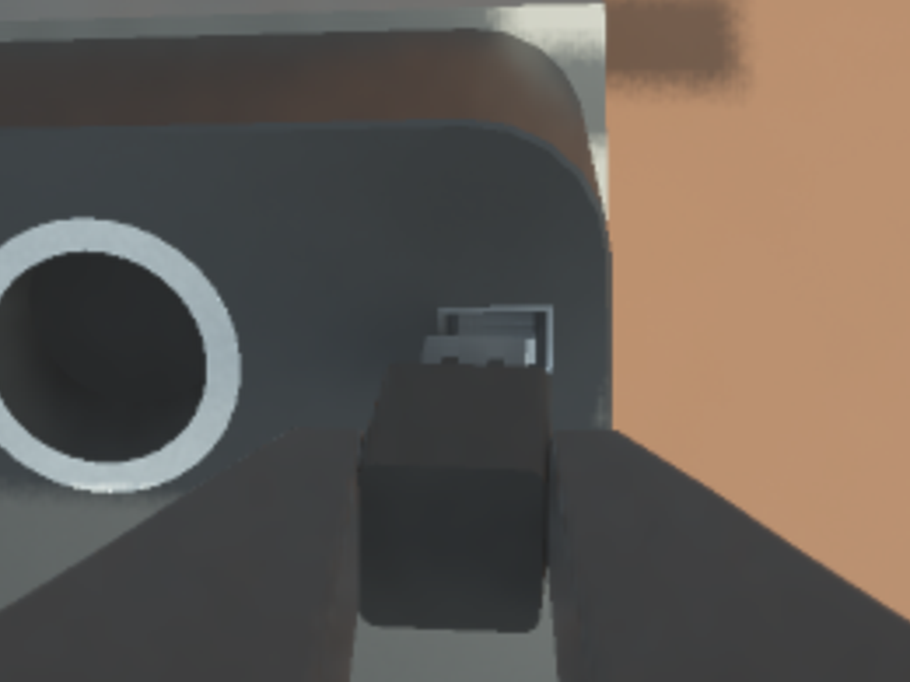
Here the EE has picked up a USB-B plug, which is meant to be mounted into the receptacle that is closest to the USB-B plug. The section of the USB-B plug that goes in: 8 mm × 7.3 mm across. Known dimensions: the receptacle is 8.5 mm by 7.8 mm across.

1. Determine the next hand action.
Swing the USB-B plug's back end 2.4 deg right, pivoting on its leading end. Turn it 2.4 deg counterclockwise, as seen from its back end. Shift the USB-B plug 1.6 mm right and 0.8 mm to the near side. Then push it straight in.
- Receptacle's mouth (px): [496, 356]
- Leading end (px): [476, 378]
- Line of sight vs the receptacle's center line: 20.8 deg
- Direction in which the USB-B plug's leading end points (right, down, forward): [0.06, -0.18, 0.98]
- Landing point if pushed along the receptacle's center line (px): [476, 365]
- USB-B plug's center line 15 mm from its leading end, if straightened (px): [473, 454]
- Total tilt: 2.4 deg
